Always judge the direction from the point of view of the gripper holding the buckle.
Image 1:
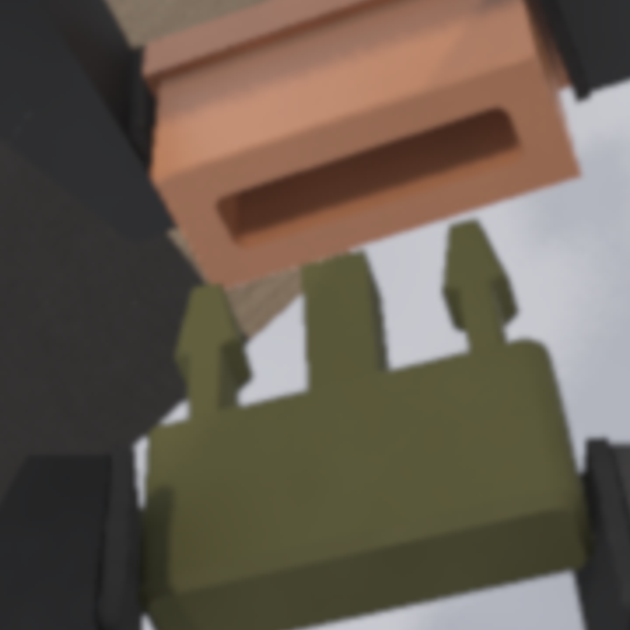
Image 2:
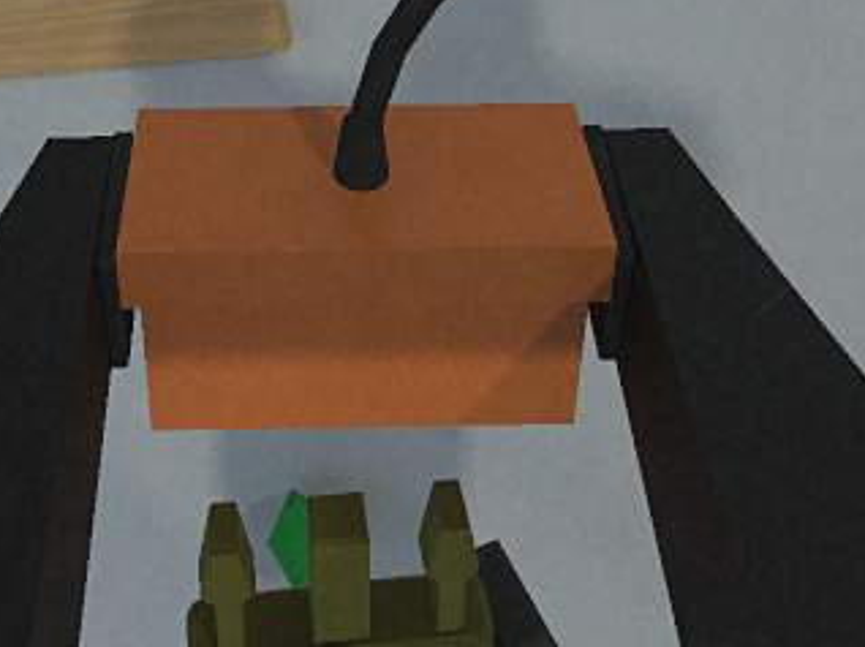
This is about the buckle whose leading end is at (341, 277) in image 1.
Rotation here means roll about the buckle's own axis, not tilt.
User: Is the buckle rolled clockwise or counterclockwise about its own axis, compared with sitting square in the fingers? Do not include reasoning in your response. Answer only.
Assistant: Counterclockwise
